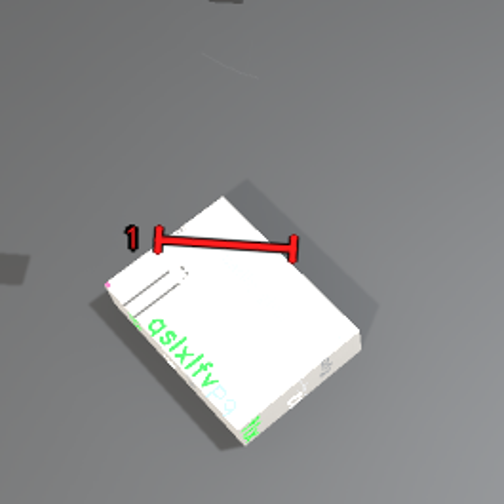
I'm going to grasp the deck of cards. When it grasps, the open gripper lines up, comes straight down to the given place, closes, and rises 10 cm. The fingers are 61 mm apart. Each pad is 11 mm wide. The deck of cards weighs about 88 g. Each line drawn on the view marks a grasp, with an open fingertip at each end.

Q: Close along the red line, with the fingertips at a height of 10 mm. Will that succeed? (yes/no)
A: no
